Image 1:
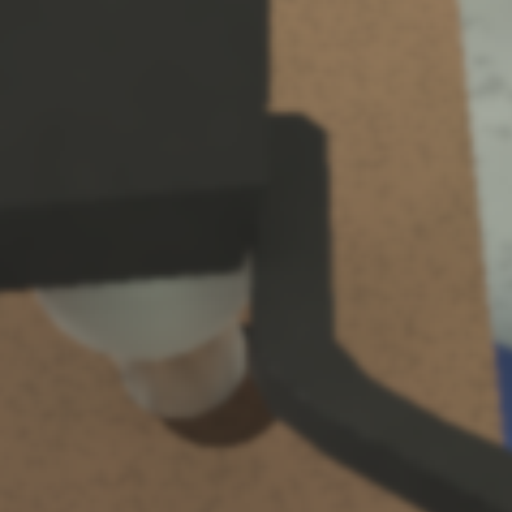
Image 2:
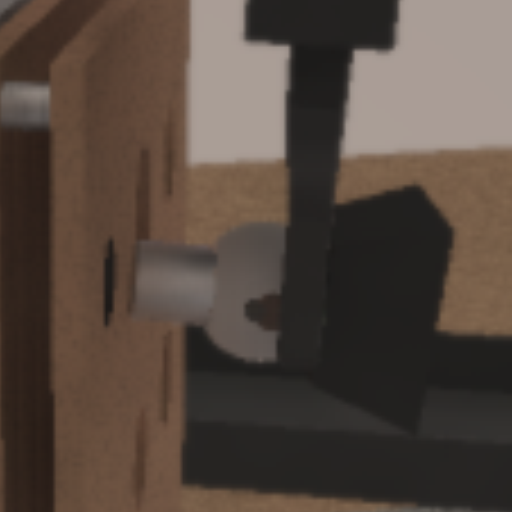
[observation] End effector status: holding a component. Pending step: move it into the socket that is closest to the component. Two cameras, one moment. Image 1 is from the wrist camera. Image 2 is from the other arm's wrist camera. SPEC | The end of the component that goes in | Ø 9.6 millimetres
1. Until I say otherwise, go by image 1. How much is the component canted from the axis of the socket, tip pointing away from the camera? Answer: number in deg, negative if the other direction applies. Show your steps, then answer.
Tip at (185, 365)
30 mm back along its center line: (100, 96)
If it were straight, that would be at (176, 134)
The difference has a component of 46.0 px farther from the camera
At about 12.92 px/mm, that's 46.0 / 12.92 = 3.6 mm
Its tail end leans asin(3.6 / 30) = 7° that way, so its tip points closer to the camera
Final answer: -7

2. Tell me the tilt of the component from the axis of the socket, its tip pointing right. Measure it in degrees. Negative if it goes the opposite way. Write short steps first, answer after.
Tip at (185, 365)
30 mm back along its center line: (100, 96)
If it were straight, that would be at (176, 134)
The difference has a component of 76.4 px left
At about 16.06 px/mm, that's 76.4 / 16.06 = 4.8 mm
Its tail end leans asin(4.8 / 30) = 9° that way, so its tip points right
Final answer: 9
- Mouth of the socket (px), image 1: (219, 382)
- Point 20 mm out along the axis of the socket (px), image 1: (218, 243)
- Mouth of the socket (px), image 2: (109, 282)
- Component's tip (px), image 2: (132, 278)
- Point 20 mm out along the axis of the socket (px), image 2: (278, 289)
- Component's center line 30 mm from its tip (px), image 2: (379, 302)
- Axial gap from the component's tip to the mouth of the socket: 2.5 mm
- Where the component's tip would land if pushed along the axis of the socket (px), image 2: (111, 277)
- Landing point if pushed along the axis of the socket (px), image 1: (186, 380)

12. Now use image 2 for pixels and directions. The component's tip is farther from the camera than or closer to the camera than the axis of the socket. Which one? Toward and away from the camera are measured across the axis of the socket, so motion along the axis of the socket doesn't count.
Farther
